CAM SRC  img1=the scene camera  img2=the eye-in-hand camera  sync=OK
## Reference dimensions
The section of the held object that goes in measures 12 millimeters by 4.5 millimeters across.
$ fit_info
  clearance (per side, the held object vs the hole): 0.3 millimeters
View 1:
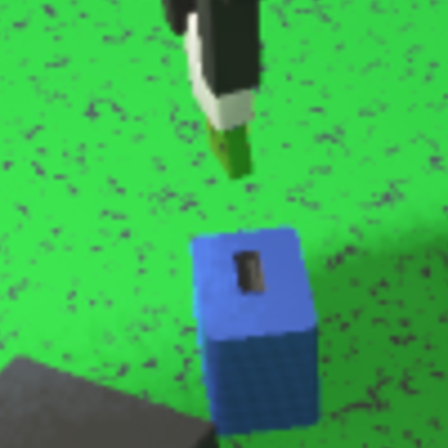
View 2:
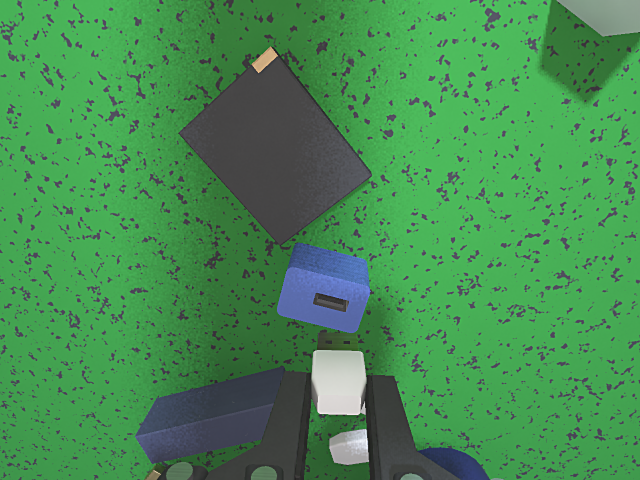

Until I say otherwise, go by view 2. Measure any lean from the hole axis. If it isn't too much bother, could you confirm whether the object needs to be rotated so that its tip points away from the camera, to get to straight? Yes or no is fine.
No
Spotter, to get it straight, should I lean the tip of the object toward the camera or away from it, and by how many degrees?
Toward the camera, 3.2°
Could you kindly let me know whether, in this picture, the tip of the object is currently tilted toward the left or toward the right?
The tip is tilted toward the left.
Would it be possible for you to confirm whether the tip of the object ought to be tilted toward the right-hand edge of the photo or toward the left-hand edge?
It ought to be tilted toward the right-hand edge.
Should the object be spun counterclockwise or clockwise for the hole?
Clockwise
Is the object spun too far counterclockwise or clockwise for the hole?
Counterclockwise
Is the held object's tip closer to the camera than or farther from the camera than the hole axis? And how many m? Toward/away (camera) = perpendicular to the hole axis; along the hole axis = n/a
Closer, 0.001 m
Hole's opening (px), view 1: (249, 272)
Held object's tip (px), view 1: (231, 161)
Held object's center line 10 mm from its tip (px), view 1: (225, 116)
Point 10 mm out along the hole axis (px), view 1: (247, 230)
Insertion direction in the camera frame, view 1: [0.05, 0.85, 0.52]
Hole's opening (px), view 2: (330, 302)
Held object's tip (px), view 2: (337, 338)
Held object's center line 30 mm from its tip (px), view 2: (339, 404)
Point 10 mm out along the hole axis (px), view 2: (330, 317)
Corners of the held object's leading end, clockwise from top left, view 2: (317, 331), (357, 332), (356, 345), (317, 344)
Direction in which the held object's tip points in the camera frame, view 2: [0.02, -0.31, 0.95]
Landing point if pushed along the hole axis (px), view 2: (338, 299)
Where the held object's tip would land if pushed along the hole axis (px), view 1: (238, 265)
